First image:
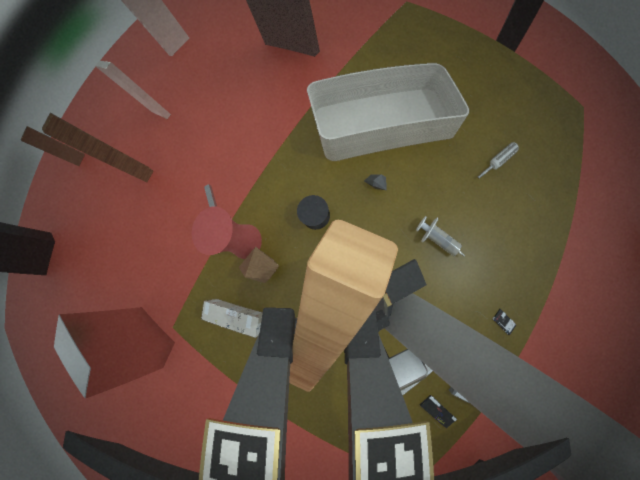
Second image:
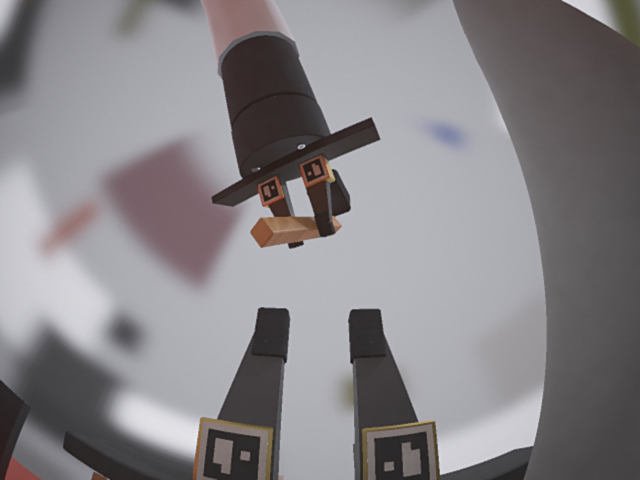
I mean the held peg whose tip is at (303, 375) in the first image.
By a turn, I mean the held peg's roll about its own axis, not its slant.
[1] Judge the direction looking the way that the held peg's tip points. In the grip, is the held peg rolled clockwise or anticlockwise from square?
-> Clockwise
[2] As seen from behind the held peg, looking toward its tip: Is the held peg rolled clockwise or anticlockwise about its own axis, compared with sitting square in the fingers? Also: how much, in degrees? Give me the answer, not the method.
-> 24° clockwise
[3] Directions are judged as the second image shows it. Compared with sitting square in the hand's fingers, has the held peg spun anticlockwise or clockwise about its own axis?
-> Anticlockwise
